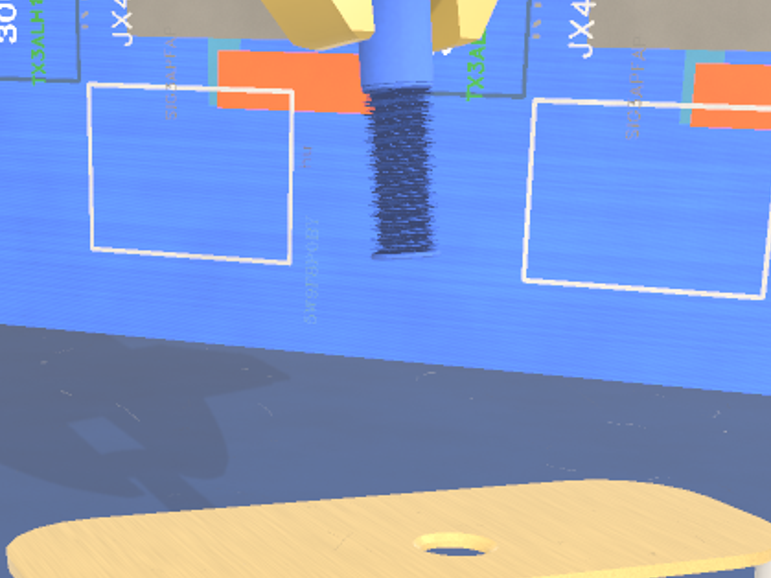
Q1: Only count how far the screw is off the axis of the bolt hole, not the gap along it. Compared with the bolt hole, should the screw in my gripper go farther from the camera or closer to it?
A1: It should go closer to the camera.

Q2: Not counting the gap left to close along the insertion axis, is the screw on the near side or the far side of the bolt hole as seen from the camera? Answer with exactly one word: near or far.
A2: far

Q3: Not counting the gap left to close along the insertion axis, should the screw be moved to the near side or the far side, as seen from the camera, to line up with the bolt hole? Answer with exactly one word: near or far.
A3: near

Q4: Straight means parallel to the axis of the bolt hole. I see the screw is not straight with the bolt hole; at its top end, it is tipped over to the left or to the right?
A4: It is tipped to the left.

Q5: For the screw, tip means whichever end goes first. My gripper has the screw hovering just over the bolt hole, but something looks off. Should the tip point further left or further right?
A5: Further left.

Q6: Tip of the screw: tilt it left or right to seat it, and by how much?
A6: Left by 5.3°

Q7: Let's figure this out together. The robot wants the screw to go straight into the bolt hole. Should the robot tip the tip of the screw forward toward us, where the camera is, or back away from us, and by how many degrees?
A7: Back away from us, 3.5 degrees.

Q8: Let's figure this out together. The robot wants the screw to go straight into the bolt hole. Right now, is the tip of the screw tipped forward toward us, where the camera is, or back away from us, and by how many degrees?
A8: Forward toward us, 3.5 degrees.

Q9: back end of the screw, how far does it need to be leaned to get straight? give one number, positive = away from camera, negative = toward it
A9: -3.5°

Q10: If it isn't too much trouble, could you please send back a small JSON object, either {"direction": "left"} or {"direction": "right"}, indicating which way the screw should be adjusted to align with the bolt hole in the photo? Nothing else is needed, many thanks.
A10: {"direction": "right"}

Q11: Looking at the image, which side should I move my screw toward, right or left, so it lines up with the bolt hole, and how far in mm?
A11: Right, 9 mm

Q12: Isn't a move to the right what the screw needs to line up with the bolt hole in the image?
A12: Yes
